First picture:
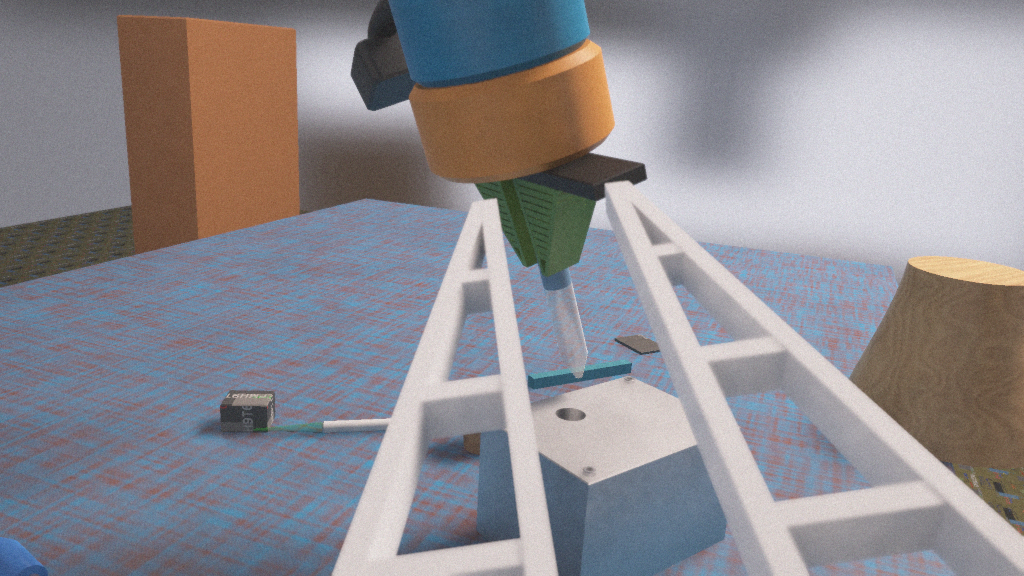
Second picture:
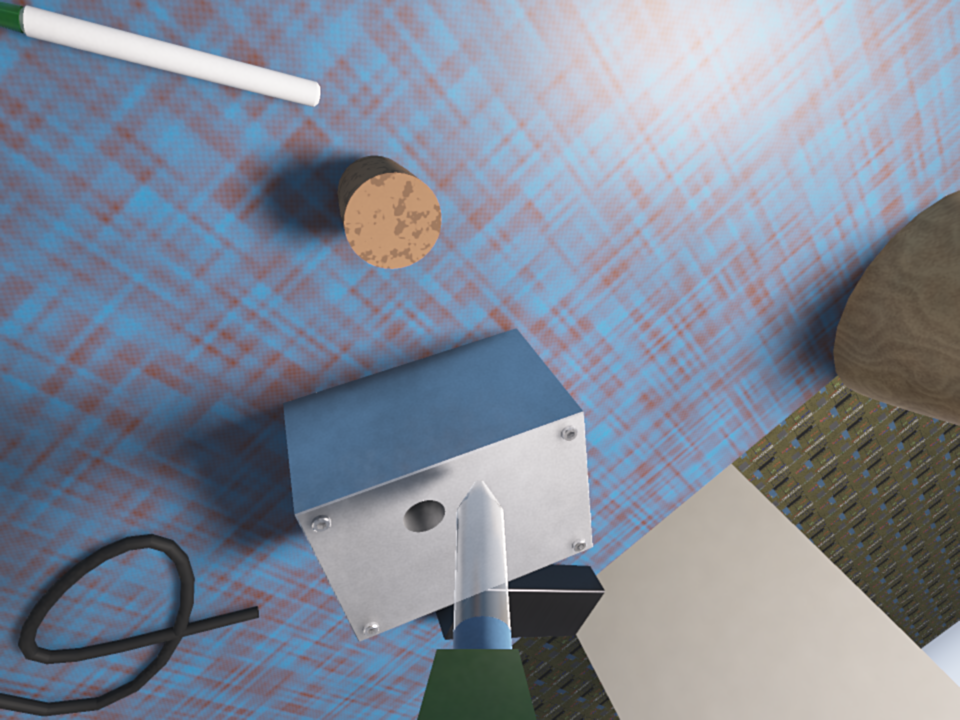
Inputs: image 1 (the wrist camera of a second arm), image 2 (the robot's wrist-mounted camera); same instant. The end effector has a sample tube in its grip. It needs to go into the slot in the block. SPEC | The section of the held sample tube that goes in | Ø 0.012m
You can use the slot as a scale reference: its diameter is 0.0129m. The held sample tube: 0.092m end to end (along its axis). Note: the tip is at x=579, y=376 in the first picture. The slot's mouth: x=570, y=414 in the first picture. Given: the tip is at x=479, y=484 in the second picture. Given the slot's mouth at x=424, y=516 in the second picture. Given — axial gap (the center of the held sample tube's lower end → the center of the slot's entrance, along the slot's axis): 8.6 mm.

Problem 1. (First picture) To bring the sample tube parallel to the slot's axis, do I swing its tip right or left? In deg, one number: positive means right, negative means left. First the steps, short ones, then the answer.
Tip at x=579, y=376
30 mm back along its center line: x=565, y=316
If it were straight, that would be at x=584, y=311
The difference has a component of 18.9 px left
At about 2.35 px/mm, that's 18.9 / 2.35 = 8.0 mm
Its tail end leans asin(8.0 / 30) = 15° that way, so its tip points right
Answer: -15

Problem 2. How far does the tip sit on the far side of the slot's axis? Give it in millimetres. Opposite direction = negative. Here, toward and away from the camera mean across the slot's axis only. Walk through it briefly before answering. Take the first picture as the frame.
The first picture: tip at x=579, y=376, slot at x=570, y=414
The second picture: tip at x=479, y=484, slot at x=424, y=516
Let g be the gap along the axis, d the offset away from the first picture's camera, and s the offset to the right in the first picture
s ≈ 2.3 mm
In the first picture it looks 16.7 mm out along the axis: 0.91 g + 0.42 d = 16.7
In the second picture it looks -2.7 mm out along the axis: 0.74 g - 0.47 d + 0.47 s = -2.7
Solving: g = 8.5 mm, d = 21.4 mm
Answer: 21.4

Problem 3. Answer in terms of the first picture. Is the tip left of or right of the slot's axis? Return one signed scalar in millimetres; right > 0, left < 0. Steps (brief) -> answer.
Tip at x=579, y=376, slot at x=570, y=414
Gap along the axis ≈ 8.6 mm
Pushed straight in, it lands at x=577, y=394
Its miss has a component of 5.4 px right
Scale that way ≈ 2.34 px/mm
Offset = 5.4 / 2.34 = 2.3 mm
Answer: 2.3

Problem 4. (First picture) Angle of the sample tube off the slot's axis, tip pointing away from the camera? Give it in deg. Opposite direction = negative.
9
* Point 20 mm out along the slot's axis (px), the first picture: x=574, y=369
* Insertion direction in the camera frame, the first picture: [-0.05, 0.96, 0.27]
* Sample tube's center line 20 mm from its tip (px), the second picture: x=480, y=540
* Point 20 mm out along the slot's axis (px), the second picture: x=442, y=569
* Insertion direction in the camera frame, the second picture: [-0.32, -0.51, 0.80]
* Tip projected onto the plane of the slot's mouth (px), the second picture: x=469, y=464

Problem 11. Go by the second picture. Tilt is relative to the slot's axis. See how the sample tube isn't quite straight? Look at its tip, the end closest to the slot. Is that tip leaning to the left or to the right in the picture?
Right

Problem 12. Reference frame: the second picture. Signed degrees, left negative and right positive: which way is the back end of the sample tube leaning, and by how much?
-17°
